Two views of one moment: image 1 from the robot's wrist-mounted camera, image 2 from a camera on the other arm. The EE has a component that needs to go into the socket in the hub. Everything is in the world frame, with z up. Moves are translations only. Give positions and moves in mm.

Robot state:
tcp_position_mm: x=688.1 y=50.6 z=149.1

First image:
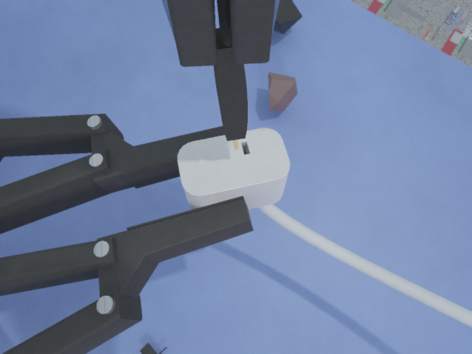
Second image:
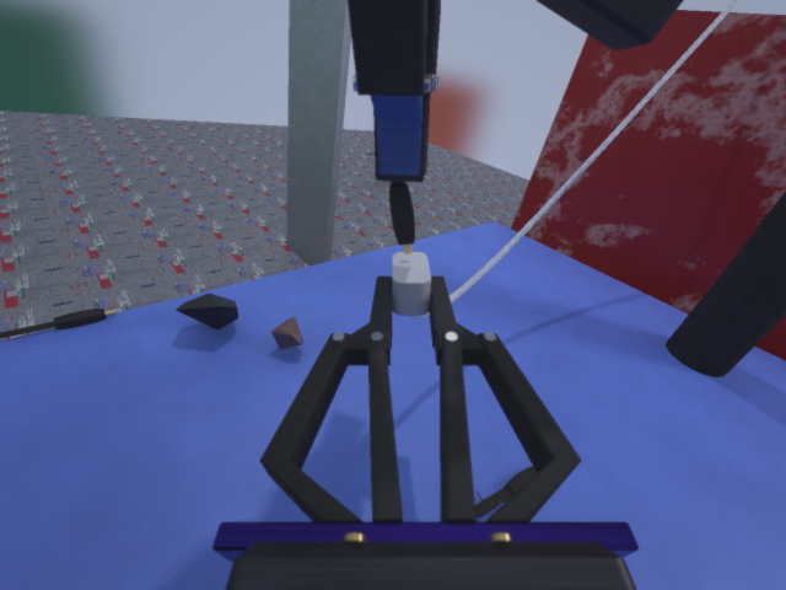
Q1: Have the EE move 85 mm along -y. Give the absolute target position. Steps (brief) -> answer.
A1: Now at x=688.1 y=50.6 z=149.1
Move by x=0.0 y=-85.0 z=0.0
x: 688.1 + 0.0 = 688.1
y: 50.6 - 85.0 = -34.4
z: 149.1 + 0.0 = 149.1
Answer: x=688.1 y=-34.4 z=149.1
